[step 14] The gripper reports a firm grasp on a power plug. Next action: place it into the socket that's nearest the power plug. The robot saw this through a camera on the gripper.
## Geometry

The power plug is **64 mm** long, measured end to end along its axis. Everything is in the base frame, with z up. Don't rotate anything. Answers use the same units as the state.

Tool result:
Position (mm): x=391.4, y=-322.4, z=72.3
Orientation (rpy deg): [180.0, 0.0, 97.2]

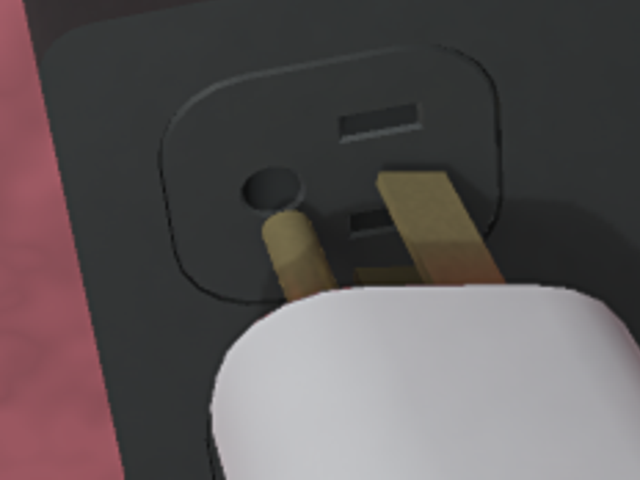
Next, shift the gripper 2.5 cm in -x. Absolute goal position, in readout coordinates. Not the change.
x=366.4, y=-322.4, z=72.3
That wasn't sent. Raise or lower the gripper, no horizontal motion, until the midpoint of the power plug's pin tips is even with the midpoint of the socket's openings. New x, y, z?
x=391.4, y=-322.4, z=69.8
